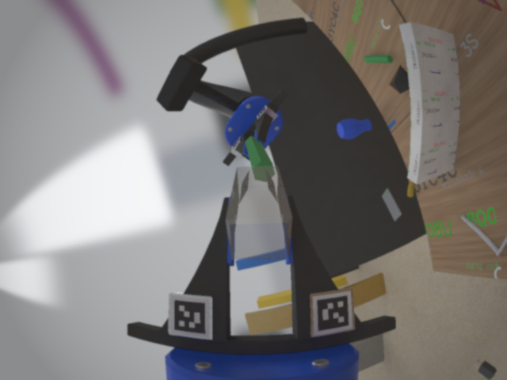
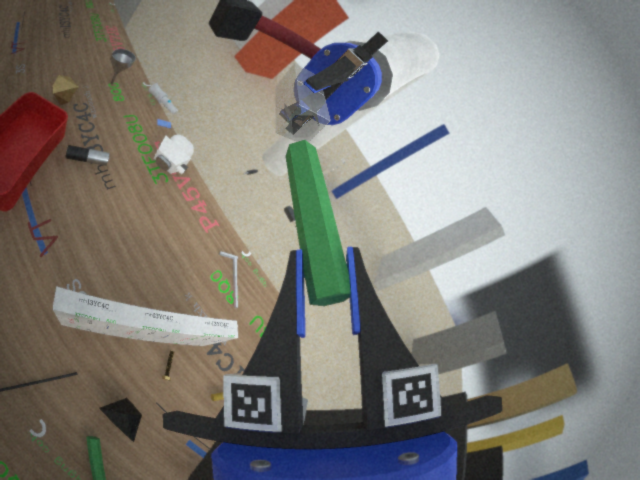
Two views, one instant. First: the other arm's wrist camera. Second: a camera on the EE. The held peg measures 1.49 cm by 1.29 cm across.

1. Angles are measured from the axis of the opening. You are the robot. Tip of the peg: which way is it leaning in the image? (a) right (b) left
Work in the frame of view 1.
a
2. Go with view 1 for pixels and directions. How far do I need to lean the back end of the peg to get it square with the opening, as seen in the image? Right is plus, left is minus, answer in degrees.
6°
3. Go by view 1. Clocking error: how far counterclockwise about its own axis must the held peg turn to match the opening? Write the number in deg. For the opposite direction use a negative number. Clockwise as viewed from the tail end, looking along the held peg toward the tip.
-18
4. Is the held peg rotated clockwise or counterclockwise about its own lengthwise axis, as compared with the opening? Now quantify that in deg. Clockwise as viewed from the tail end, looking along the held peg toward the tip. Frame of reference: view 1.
Counterclockwise, 18°
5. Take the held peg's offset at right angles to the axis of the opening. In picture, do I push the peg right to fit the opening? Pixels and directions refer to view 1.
No
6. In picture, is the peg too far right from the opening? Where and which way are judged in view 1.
Yes
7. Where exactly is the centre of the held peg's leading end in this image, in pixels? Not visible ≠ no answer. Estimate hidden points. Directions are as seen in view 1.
(263, 171)
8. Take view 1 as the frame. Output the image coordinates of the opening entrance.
(257, 182)
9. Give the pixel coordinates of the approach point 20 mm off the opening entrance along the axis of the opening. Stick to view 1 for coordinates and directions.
(257, 168)
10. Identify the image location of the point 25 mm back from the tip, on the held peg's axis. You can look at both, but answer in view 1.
(258, 158)
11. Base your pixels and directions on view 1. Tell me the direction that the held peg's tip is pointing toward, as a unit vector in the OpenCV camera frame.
[0.10, 0.46, -0.88]
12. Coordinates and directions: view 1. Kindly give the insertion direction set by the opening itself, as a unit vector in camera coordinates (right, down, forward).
[-0.01, 0.46, -0.89]
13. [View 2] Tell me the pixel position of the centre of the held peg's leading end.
(300, 151)
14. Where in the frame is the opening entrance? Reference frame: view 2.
(302, 126)
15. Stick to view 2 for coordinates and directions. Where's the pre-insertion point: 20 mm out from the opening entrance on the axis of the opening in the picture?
(306, 155)
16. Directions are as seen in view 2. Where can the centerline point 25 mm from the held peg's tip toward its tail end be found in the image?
(308, 190)
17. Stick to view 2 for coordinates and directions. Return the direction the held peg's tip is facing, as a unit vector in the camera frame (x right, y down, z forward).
[-0.18, -0.86, 0.47]
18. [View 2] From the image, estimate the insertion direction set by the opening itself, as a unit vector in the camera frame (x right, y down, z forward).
[-0.12, -0.91, 0.40]
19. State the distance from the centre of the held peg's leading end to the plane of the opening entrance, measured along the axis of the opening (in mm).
14.4 mm
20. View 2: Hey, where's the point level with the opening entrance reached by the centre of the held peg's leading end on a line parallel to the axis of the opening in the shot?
(298, 131)
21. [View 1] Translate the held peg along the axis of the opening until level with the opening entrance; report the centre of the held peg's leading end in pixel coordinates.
(264, 182)
